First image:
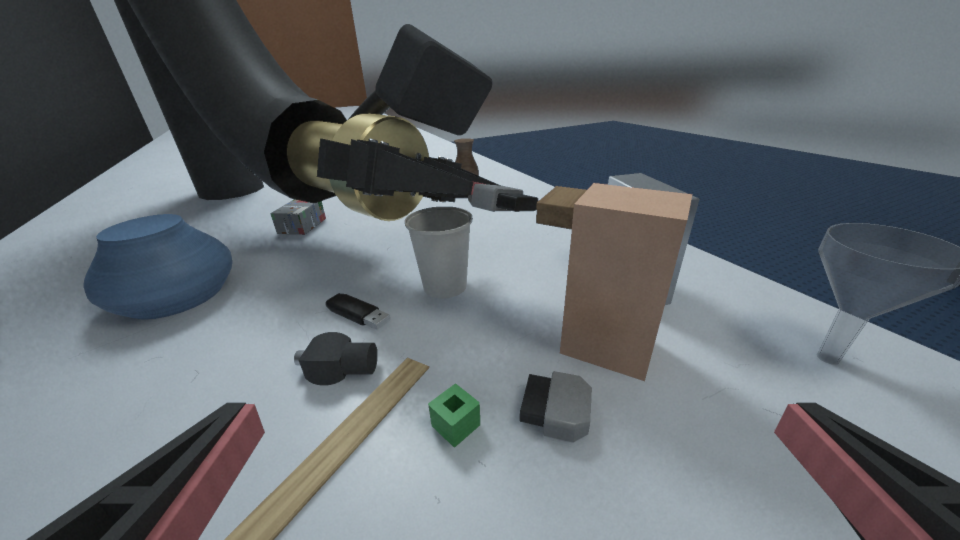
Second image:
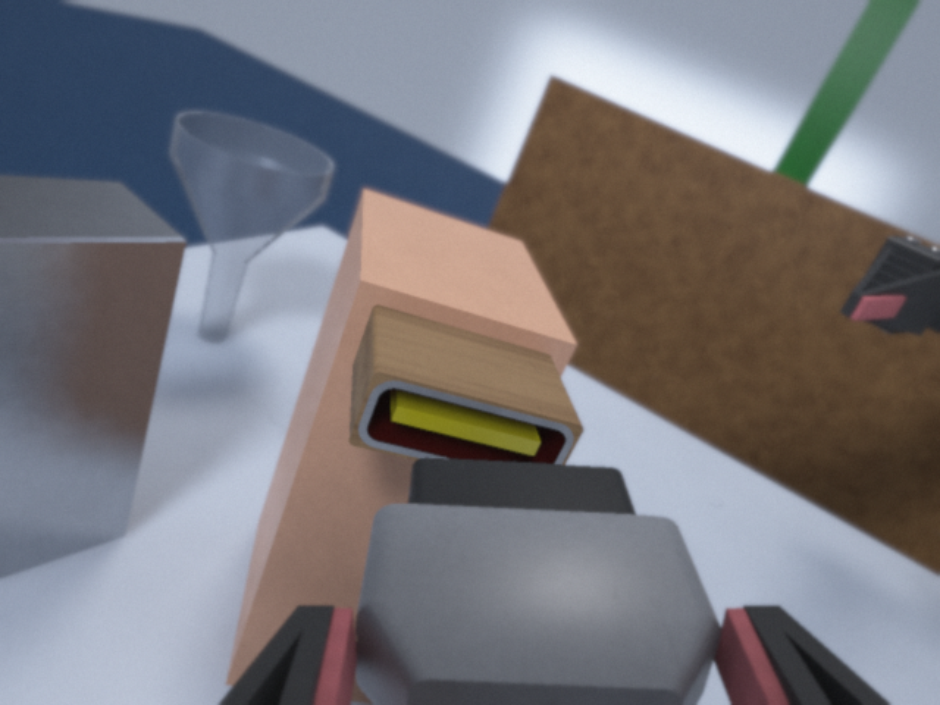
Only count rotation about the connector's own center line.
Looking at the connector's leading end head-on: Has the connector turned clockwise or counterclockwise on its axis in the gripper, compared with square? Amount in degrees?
Counterclockwise, 3 degrees

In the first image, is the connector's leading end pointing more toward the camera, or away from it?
Toward
